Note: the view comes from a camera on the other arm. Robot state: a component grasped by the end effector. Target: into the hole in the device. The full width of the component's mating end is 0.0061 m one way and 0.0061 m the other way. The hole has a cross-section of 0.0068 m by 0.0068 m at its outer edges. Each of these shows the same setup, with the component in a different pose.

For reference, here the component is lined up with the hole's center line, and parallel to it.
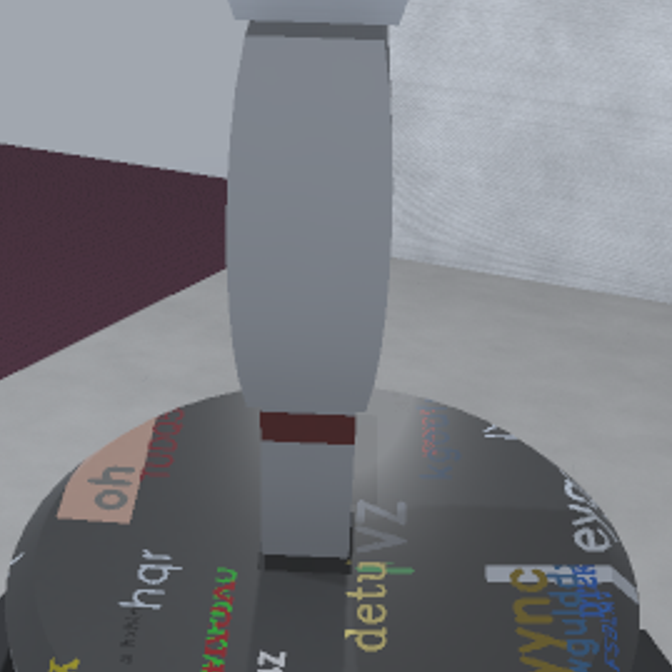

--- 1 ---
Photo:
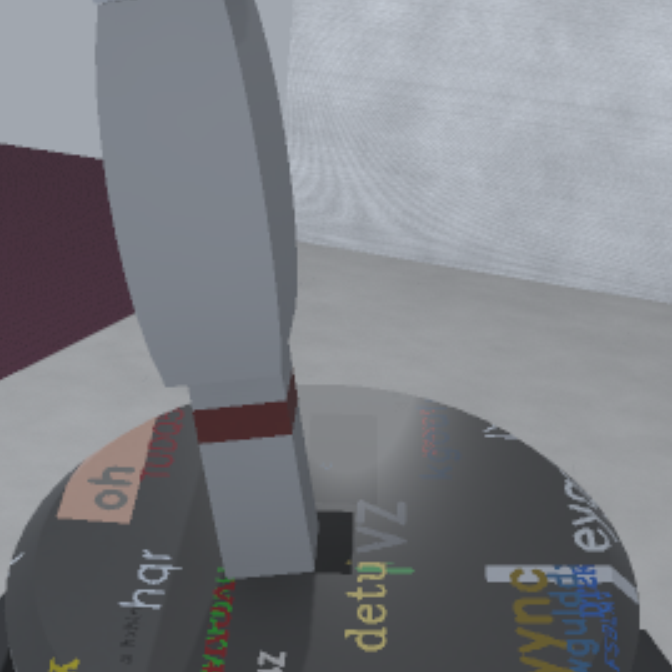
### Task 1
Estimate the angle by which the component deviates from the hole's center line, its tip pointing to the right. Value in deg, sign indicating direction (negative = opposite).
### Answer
9
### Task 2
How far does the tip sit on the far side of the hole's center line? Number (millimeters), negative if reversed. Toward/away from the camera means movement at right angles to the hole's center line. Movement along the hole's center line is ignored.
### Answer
-3.0
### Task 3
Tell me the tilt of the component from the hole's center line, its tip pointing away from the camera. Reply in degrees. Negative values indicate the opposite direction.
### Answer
-14
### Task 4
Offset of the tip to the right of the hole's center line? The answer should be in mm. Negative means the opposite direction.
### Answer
-2.3

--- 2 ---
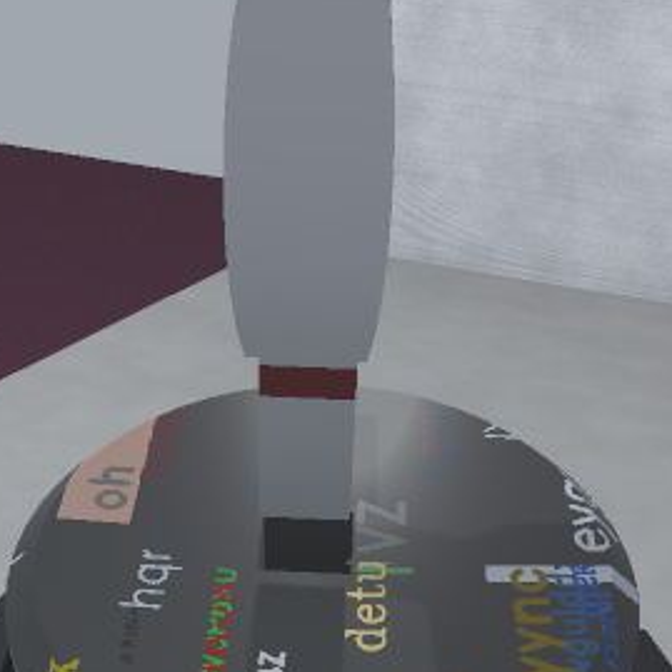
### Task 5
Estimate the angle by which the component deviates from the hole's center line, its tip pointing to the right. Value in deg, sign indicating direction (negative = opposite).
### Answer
0
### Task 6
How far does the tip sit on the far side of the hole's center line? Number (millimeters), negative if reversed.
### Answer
-0.2
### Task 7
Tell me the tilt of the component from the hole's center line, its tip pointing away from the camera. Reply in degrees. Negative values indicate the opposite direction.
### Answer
0
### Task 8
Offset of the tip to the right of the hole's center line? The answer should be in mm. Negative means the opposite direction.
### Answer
-0.1

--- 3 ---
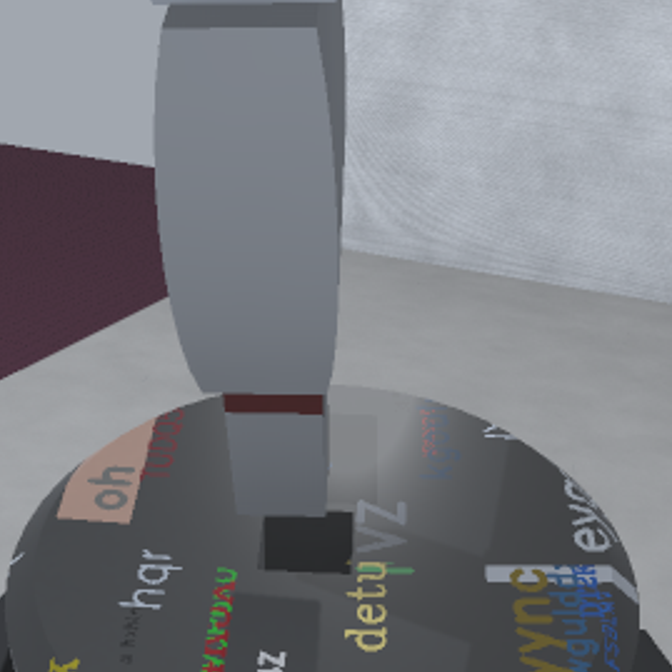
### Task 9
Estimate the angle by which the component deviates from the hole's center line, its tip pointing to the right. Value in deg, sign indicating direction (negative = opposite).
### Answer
3
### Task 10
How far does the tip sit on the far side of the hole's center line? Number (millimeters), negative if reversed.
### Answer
0.1
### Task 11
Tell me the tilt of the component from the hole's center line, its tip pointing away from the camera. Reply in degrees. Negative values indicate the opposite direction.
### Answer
9
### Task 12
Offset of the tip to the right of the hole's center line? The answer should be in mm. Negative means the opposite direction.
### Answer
-1.7

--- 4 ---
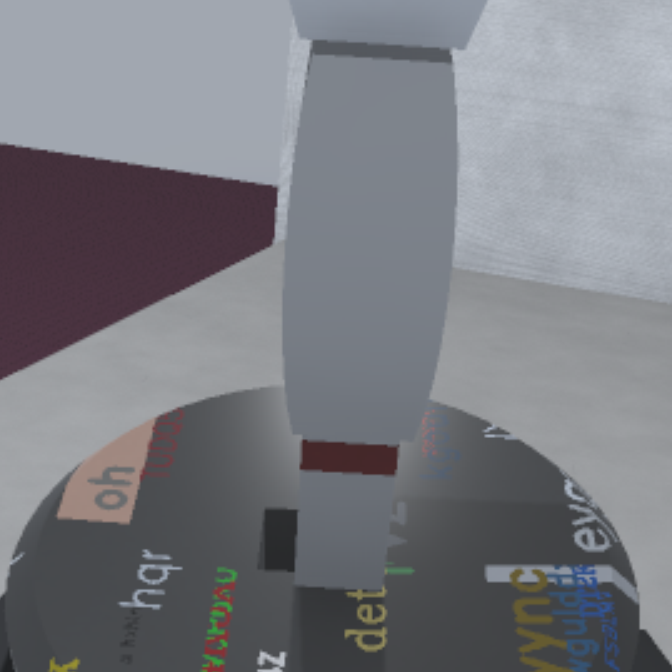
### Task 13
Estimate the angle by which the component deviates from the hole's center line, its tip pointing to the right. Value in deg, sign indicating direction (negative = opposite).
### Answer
-2
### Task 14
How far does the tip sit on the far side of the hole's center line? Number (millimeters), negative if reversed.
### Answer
-2.4
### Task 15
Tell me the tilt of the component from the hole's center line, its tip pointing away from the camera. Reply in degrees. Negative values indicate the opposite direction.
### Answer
-2
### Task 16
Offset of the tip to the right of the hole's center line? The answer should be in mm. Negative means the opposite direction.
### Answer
2.4

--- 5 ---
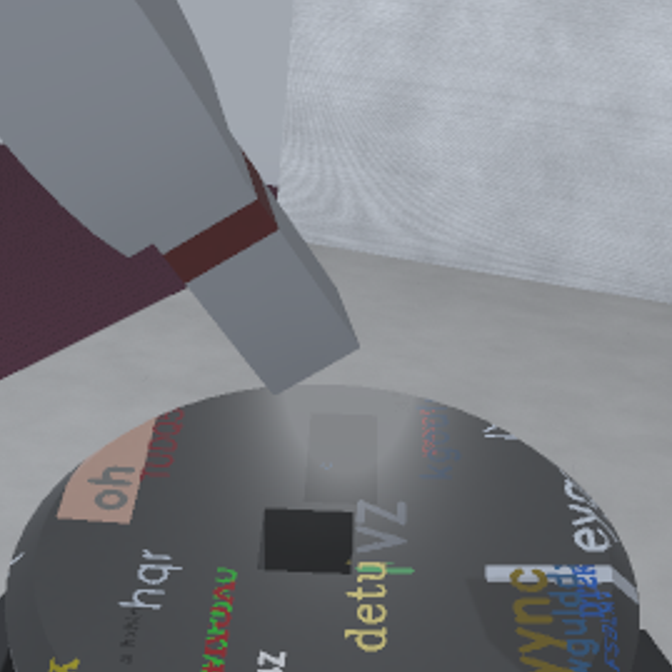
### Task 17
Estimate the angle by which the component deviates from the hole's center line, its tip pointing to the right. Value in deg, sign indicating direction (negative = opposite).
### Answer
29
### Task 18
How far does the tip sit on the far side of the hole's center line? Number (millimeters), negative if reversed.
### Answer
-2.0
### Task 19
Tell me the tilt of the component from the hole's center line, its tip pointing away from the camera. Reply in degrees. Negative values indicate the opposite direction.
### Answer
11
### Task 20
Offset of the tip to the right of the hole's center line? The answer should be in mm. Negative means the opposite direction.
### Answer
-0.2

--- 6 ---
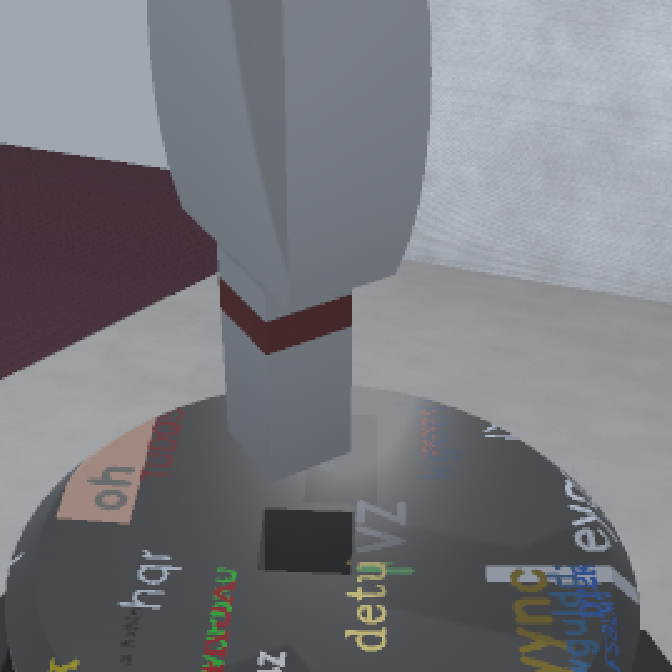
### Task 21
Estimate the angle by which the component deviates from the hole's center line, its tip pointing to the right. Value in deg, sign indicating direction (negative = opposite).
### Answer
2
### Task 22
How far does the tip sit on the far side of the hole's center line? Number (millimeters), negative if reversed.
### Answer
-0.1
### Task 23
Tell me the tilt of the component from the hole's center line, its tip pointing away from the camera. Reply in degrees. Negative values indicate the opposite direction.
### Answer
1
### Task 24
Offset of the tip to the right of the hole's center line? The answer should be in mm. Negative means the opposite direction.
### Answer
-1.4

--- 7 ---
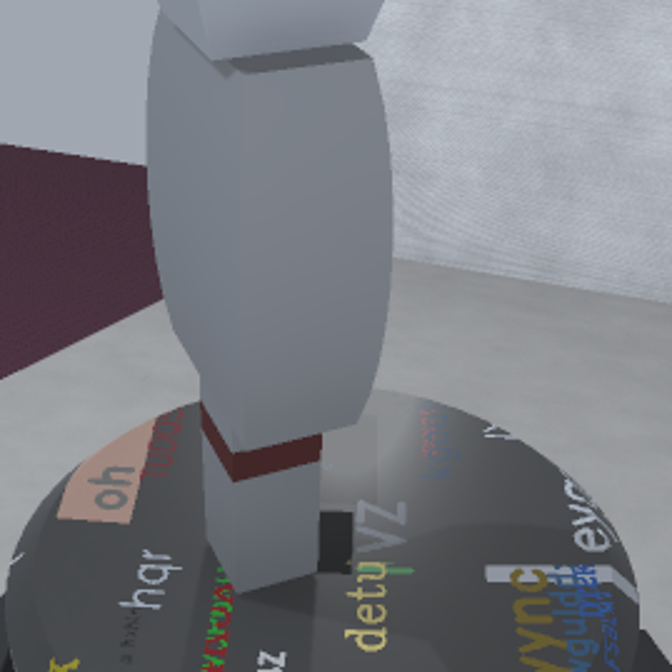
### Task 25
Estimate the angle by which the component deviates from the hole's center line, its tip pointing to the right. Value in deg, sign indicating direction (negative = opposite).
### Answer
0
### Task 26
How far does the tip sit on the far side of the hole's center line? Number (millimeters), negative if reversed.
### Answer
-2.0
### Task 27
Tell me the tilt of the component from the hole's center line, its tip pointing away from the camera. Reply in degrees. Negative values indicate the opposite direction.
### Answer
0
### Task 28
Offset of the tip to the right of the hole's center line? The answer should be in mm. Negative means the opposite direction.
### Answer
-3.3
